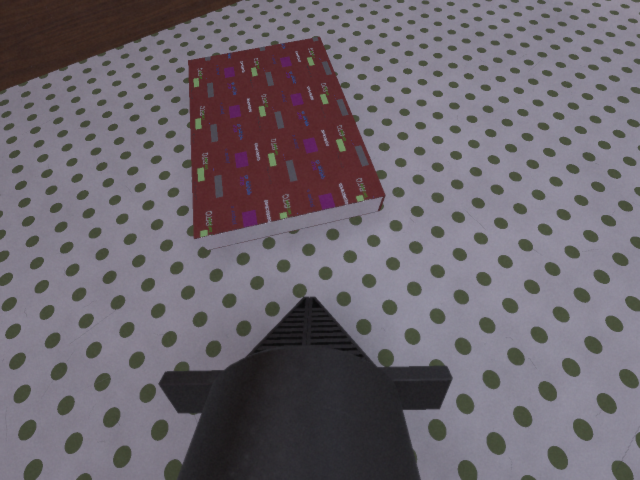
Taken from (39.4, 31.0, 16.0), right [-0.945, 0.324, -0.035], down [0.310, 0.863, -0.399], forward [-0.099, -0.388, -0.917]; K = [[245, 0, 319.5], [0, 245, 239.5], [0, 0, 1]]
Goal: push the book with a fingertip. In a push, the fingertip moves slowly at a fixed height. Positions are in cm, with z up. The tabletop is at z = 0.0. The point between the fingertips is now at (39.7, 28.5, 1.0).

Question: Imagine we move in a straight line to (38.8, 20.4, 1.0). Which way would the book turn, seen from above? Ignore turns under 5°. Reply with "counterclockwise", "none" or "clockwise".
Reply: none

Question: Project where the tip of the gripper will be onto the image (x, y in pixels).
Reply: (287, 194)

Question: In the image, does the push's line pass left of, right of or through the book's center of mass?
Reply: Through it

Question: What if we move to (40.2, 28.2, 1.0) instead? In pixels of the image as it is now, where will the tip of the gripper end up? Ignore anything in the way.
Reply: (301, 303)

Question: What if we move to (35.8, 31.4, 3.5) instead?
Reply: (402, 328)
